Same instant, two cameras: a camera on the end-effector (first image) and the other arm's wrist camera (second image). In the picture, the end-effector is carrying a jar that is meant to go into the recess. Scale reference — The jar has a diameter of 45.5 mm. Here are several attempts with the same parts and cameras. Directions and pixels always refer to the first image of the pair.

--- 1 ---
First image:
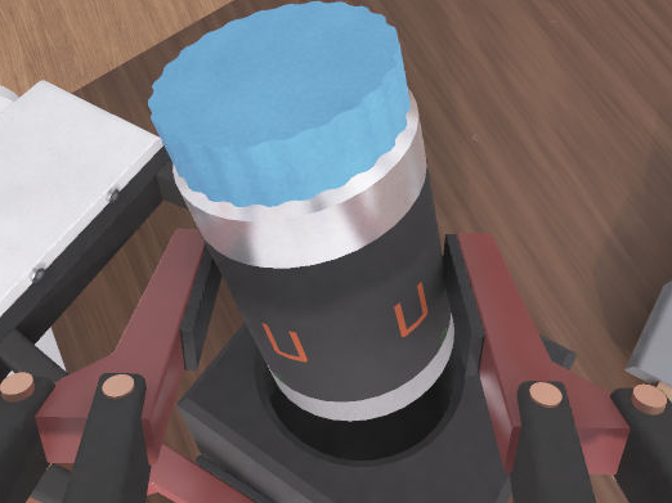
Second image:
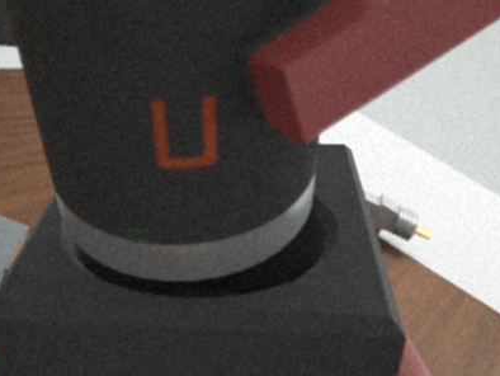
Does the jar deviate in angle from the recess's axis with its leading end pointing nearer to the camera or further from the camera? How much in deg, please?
nearer, 8.2°

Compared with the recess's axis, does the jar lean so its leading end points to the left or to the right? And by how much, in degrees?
right, 13.0°

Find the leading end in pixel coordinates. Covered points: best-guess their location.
(360, 338)

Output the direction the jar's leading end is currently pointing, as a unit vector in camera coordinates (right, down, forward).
[0.23, 0.72, 0.65]

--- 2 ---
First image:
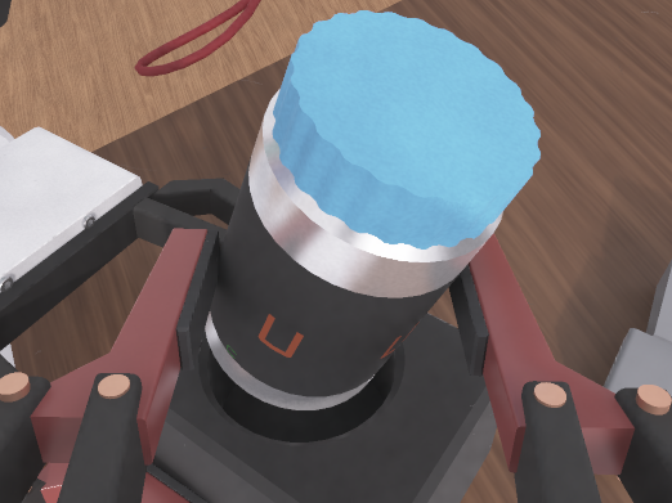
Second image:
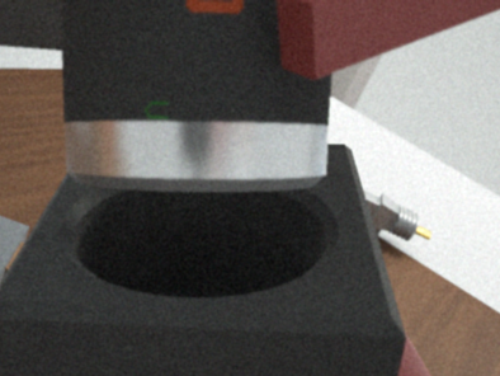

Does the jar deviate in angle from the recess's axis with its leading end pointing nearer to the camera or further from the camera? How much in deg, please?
further, 12.7°

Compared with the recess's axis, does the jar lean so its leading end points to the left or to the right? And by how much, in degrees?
left, 16.1°

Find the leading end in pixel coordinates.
(294, 323)

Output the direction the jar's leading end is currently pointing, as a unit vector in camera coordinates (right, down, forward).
[-0.29, 0.61, 0.74]

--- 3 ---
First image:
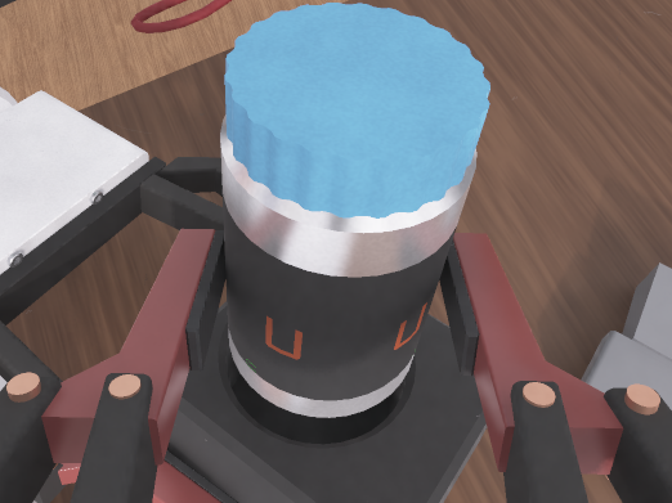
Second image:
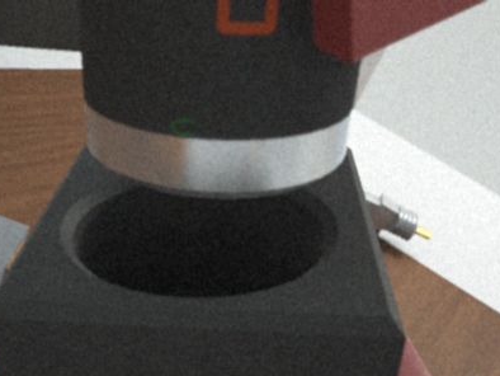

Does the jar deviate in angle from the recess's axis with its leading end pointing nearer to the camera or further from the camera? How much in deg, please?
further, 2.2°

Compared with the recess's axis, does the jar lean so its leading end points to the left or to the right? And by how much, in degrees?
right, 0.6°

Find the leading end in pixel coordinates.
(321, 333)

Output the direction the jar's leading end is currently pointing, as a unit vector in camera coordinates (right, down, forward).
[-0.08, 0.70, 0.71]
